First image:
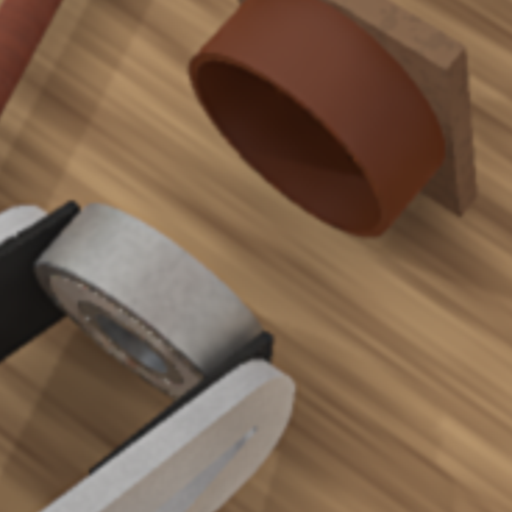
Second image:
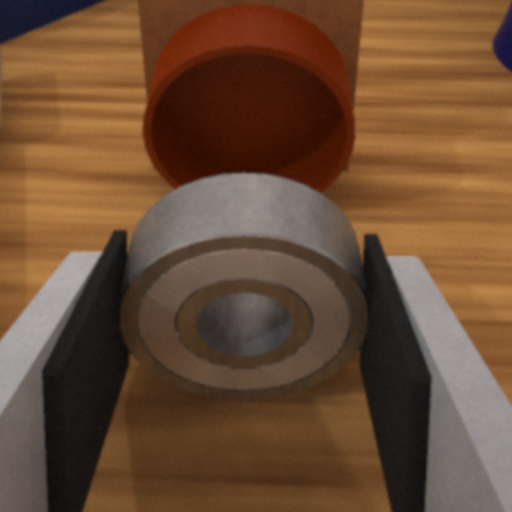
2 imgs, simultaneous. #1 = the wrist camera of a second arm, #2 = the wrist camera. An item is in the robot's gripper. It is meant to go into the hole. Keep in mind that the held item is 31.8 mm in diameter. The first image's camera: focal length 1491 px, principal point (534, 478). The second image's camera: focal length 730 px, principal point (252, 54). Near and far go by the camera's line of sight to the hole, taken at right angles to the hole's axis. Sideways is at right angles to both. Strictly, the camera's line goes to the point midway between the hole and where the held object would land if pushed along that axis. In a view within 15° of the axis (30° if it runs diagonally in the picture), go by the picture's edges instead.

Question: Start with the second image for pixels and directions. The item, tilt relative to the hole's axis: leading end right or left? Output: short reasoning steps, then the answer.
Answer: Leading end at (244, 261)
10 mm back along its center line: (244, 322)
If it were straight, that would be at (242, 322)
The difference has a component of 2.2 px right
At about 7.93 px/mm, that's 2.2 / 7.93 = 0.3 mm
Its tail end leans asin(0.3 / 10) = 2° that way, so its leading end points left
So: left
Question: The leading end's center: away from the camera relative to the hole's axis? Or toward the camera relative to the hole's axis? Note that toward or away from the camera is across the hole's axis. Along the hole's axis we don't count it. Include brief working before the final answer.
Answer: The second image: leading end at (244, 261), hole at (248, 136)
The first image: leading end at (179, 285), hole at (288, 149)
Let g be the gap along the axis, d the offset away from the second image's camera, and s the offset to the right in the second image
s ≈ 0.0 mm
In the second image it looks 17.1 mm out along the axis: 0.62 g + 0.78 d = 17.1
In the first image it looks 23.7 mm out along the axis: 0.94 g + 0.3 d - 0.14 s = 23.7
Solving: g = 24.4 mm, d = 2.5 mm
So: away
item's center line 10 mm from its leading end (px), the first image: (133, 341)
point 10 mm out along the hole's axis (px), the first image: (243, 201)
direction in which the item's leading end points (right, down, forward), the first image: [0.56, -0.78, 0.28]
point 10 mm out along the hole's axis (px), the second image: (247, 177)
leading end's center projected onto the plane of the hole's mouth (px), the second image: (248, 148)
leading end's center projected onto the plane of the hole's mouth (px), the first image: (290, 159)
